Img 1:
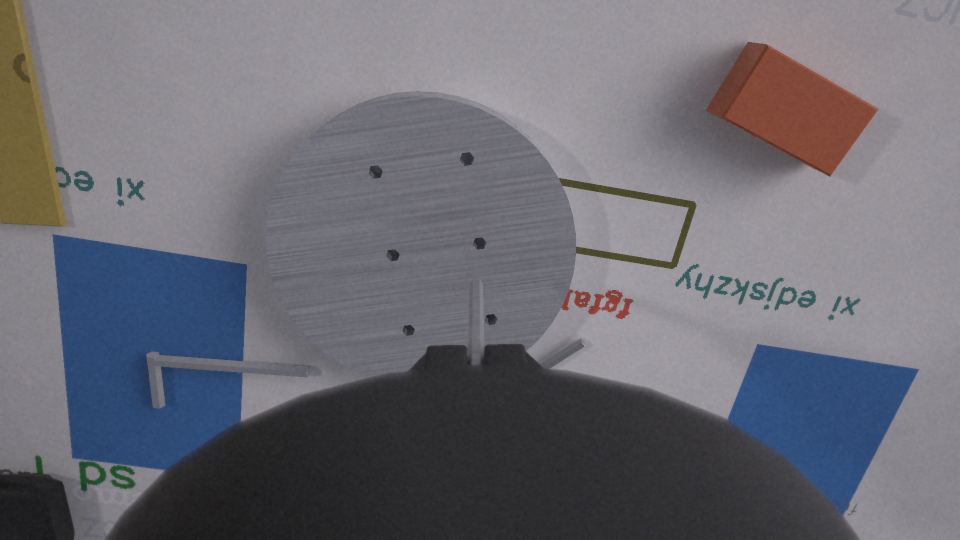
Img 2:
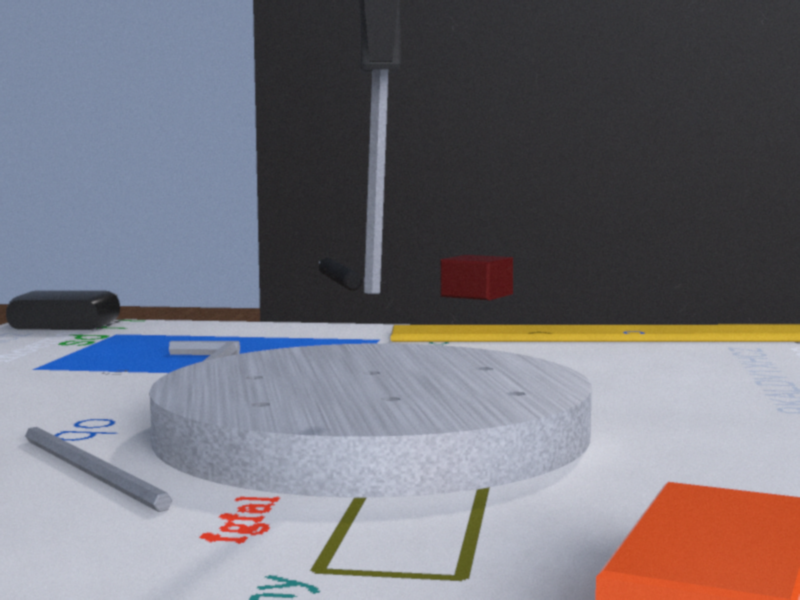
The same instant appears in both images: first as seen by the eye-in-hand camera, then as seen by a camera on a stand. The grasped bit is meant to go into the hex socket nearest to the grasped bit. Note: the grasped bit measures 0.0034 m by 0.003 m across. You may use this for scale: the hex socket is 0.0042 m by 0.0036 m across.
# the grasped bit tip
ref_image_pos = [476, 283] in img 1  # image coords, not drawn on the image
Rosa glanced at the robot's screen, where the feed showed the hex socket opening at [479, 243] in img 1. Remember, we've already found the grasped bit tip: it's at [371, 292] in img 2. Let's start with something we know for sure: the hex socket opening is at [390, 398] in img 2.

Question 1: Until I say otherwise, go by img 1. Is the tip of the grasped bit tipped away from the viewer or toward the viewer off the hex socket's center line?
Away

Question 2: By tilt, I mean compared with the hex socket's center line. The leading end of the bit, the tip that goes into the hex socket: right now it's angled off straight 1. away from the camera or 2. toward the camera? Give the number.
1

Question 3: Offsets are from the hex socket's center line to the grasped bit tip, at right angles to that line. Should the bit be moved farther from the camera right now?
No

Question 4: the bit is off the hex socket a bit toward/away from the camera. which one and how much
away, 3 mm

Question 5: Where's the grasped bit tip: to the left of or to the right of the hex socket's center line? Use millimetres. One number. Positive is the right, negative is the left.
-1
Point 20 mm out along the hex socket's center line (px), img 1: [480, 269]
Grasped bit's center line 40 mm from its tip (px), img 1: [476, 352]
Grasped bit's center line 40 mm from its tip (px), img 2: [379, 82]
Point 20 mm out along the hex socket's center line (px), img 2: [390, 297]
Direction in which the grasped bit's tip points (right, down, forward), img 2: [-0.04, 0.99, 0.12]
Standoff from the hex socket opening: 21 mm
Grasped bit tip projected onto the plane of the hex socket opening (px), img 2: [372, 397]
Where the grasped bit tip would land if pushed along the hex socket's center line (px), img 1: [475, 254]

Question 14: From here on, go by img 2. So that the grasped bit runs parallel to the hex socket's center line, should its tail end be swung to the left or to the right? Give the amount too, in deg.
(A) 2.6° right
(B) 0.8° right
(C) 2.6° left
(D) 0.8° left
C

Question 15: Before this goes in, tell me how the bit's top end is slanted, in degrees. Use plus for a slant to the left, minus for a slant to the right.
-2.6°
